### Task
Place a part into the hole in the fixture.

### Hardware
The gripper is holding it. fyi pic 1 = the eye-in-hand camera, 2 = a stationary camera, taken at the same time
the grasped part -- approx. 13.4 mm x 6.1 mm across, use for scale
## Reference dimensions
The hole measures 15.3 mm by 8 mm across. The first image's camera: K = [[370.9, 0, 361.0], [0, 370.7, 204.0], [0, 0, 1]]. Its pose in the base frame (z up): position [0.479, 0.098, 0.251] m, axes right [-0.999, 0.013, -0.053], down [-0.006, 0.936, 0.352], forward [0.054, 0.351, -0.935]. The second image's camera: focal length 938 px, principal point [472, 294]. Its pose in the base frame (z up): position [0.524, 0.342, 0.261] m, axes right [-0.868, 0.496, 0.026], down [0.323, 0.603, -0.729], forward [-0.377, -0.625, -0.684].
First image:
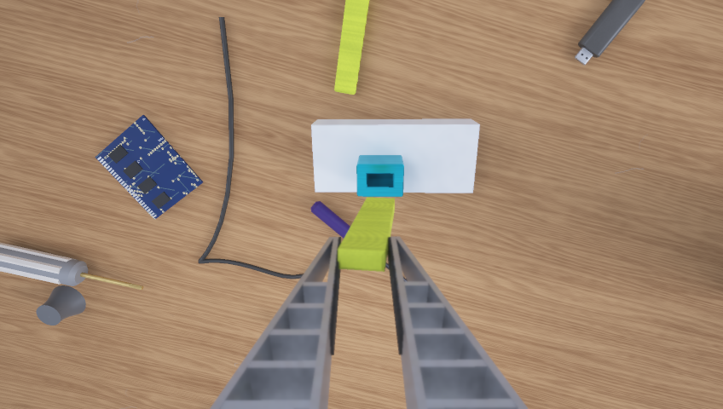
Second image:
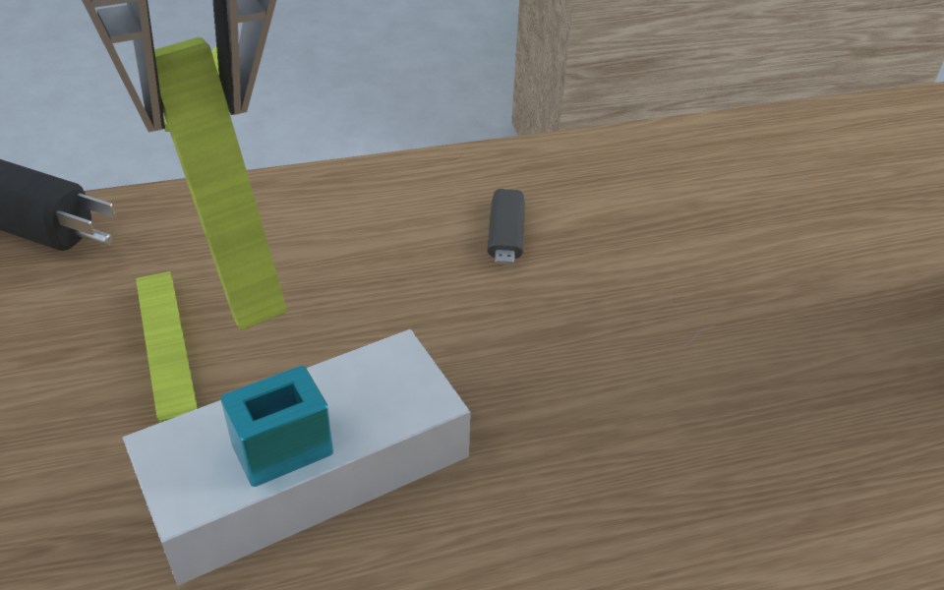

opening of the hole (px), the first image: [380, 180]
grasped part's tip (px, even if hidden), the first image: [380, 203]
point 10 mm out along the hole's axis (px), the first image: [380, 186]
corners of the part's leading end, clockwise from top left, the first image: [368, 198], [393, 199], [392, 208], [368, 207]
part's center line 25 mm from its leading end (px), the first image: [376, 216]
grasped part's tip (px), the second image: [261, 317]
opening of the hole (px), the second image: [273, 400]
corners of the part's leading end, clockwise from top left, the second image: [238, 321], [279, 305], [284, 313], [243, 329]
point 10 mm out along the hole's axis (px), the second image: [269, 378]
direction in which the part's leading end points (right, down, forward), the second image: [0.11, 0.78, 0.61]
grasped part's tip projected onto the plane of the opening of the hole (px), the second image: [276, 401]
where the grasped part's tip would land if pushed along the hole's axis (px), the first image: [381, 182]
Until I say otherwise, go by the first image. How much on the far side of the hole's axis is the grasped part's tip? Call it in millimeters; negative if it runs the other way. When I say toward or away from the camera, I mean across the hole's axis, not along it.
+0.8
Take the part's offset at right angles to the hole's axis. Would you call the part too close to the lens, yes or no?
No
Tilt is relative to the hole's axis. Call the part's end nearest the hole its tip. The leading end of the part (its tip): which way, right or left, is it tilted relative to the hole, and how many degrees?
Right, 4.1°
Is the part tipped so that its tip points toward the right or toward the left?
Its tip points toward the right.
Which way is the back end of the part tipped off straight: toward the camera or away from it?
The back end is tipped toward the camera.
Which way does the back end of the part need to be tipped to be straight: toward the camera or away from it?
The back end needs to be tipped away from the camera.
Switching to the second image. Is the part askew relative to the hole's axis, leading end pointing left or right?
right
